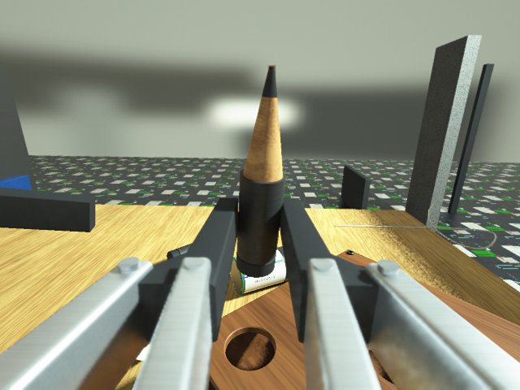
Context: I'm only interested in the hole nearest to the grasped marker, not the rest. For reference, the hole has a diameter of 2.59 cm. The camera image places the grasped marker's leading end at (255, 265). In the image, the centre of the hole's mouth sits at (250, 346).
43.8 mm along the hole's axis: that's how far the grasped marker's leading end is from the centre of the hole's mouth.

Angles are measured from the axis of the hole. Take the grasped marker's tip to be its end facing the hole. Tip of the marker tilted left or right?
Left

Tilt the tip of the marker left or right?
Right

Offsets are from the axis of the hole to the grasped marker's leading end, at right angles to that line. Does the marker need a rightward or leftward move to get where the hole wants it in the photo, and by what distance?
Leftward, 2.6 mm

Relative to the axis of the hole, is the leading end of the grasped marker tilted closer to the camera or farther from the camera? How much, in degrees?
9° farther

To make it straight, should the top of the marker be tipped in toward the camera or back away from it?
It should be tipped 9 degrees back away from the camera.

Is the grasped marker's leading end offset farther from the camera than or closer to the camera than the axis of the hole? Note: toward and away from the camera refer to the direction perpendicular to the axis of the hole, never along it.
Farther
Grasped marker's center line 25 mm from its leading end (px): (259, 221)
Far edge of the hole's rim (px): (250, 326)
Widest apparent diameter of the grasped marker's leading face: 34 px
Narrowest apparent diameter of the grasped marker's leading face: 23 px
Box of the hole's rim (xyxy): [225, 326, 275, 369]
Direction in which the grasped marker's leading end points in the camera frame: [-0.07, 0.90, 0.44]
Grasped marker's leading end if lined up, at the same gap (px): (249, 273)
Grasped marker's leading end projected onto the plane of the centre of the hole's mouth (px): (255, 336)
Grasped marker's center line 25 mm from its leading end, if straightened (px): (255, 217)
